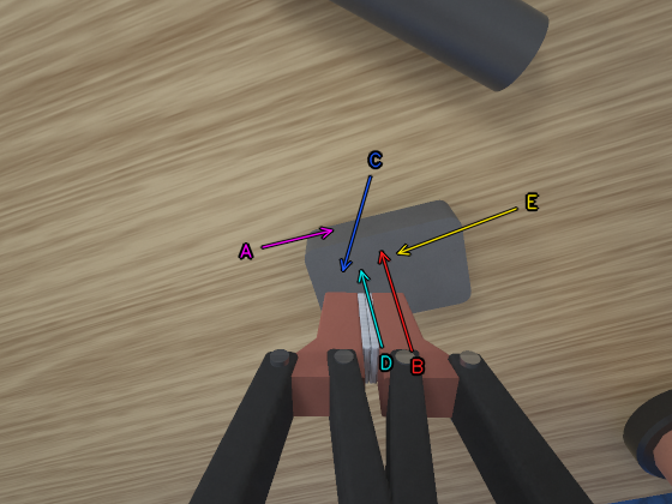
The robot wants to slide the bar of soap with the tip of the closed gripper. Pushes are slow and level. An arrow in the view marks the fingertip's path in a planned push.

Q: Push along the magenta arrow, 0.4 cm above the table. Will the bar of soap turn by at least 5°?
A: Yes.
